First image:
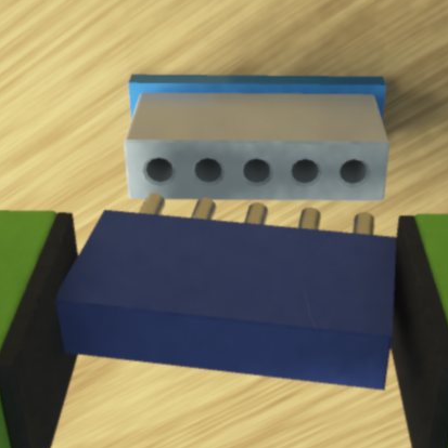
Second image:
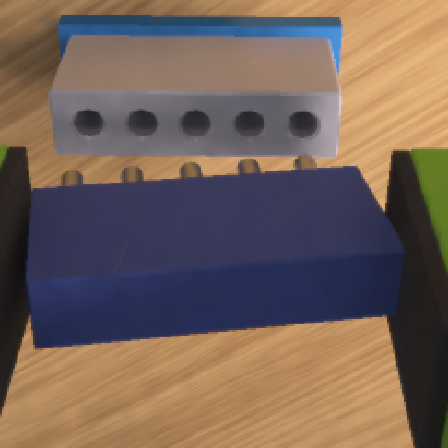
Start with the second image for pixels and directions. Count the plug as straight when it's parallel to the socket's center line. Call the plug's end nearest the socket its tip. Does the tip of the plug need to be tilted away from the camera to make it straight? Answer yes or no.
no

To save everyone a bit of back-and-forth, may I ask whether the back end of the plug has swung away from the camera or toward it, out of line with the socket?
Toward

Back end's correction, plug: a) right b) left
b

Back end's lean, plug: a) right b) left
a
